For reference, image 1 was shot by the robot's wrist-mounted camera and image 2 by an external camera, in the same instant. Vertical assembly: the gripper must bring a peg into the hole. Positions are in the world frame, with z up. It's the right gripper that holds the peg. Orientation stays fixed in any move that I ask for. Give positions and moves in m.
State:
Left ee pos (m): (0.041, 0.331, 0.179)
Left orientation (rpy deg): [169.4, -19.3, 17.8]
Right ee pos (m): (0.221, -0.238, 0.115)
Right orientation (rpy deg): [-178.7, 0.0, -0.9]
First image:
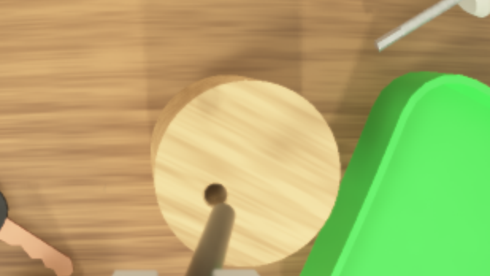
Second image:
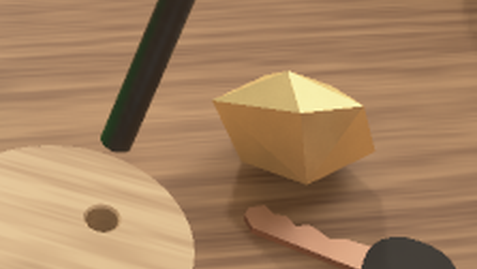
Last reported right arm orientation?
[-178.7, 0.0, -0.9]

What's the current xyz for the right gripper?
(0.221, -0.238, 0.115)
